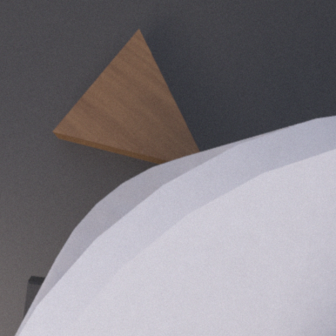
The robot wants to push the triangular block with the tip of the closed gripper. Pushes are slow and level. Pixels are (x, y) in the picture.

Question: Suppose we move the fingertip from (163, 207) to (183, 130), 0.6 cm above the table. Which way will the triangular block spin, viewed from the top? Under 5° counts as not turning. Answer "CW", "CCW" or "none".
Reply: CCW
